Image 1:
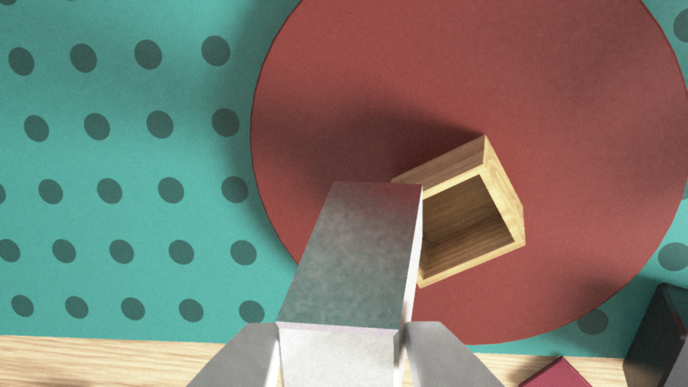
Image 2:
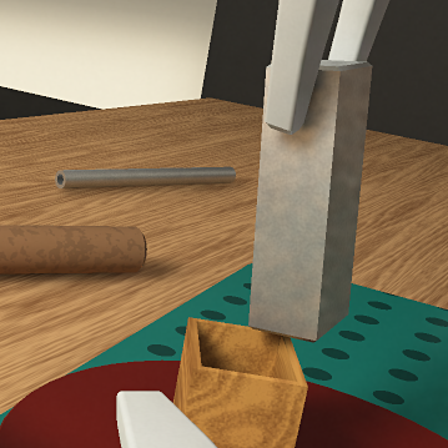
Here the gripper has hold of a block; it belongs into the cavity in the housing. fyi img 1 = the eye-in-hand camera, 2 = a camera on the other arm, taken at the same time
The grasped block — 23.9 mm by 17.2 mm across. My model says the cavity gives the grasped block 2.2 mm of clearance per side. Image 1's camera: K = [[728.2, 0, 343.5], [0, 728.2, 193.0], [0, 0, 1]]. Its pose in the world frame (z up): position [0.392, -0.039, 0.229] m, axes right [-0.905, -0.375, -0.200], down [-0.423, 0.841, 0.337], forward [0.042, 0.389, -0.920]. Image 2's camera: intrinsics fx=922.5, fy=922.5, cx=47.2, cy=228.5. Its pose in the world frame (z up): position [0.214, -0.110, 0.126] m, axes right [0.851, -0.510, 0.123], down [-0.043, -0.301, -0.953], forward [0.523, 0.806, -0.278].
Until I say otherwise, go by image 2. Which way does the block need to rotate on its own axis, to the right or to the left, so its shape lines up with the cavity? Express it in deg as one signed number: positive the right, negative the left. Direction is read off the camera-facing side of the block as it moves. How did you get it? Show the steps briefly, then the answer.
Across its tip, its midline runs from (270, 317) to (329, 329)
Matched to the cavity, that would run from (268, 322) to (330, 325)
So it's rolled about 29° to the left
Answer: 29
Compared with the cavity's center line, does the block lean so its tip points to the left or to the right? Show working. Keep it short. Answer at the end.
Tip at (299, 323)
50 mm back along its center line: (315, 126)
If it were straight, that would be at (340, 129)
The difference has a component of 25.3 px to the left
At about 4.33 px/mm, that's 25.3 / 4.33 = 5.8 mm
Its rear end leans asin(5.8 / 50) = 7° that way, so its tip points to the right
Answer: Right
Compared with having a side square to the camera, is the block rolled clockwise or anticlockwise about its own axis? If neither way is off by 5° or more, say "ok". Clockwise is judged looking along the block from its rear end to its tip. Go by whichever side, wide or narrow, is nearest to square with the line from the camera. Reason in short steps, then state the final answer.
Across its tip, its midline runs from (270, 317) to (329, 329)
Square to the camera, that would run from (268, 320) to (330, 326)
So it's rolled about 19° clockwise
Answer: Clockwise
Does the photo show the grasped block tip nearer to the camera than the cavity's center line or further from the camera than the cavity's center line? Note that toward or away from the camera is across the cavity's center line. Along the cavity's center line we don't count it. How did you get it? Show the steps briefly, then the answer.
Image 2: tip at (299, 323), cavity at (243, 349)
Image 1: tip at (378, 209), cavity at (450, 228)
Let g be the gap along the axis, d the offset away from image 2's camera, and s the offset to the right in image 2
s ≈ 11.7 mm
In image 2 it looks 9.4 mm out along the axis: 0.93 g + 0.36 d - 0.01 s = 9.4
In image 1 it looks -20.0 mm across the axis (right is positive): -0.9 d - 0.43 s = -20.0
Solving: g = 3.8 mm, d = 16.6 mm
Answer: Further
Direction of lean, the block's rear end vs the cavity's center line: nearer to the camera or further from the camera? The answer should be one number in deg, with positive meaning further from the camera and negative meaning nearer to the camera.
0
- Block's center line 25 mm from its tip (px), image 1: (365, 257)
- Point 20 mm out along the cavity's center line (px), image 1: (445, 259)
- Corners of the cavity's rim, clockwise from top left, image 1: (386, 216), (479, 173), (515, 241), (422, 280)
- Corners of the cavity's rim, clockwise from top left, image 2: (196, 321), (281, 334), (297, 381), (201, 366)
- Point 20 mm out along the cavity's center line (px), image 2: (259, 271)
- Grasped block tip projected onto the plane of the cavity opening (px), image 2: (296, 337)
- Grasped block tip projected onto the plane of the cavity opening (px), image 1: (380, 204)
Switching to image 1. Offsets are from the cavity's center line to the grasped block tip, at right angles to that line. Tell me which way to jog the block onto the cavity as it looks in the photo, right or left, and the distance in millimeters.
Right, 20.3 millimeters
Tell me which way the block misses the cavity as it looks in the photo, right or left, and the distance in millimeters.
Left, 20.3 millimeters
